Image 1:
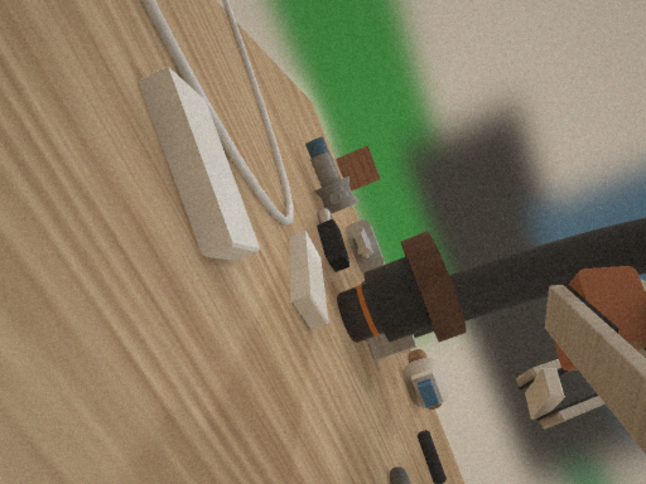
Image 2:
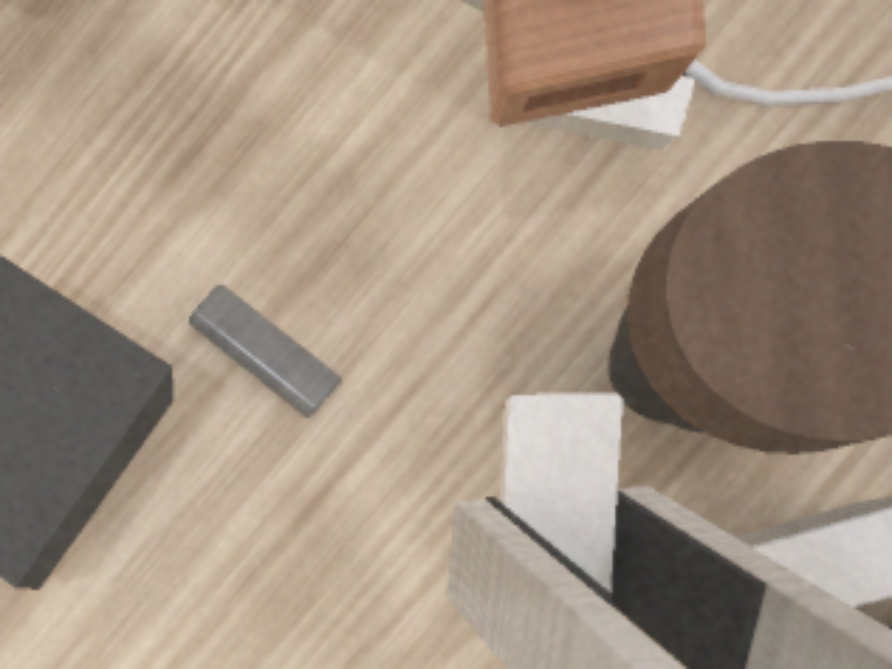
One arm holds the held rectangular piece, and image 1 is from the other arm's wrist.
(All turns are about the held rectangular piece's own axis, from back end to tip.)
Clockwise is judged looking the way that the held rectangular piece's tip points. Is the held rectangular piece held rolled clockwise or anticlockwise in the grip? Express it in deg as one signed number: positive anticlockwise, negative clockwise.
19
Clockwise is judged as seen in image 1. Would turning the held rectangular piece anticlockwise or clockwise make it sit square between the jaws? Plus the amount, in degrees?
Anticlockwise, 19 degrees
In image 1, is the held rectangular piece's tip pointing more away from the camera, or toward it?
Toward
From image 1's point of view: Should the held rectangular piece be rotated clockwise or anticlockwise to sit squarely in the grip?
Anticlockwise
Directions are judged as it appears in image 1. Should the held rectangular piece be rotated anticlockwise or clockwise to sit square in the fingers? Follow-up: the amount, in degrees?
Anticlockwise, 19 degrees
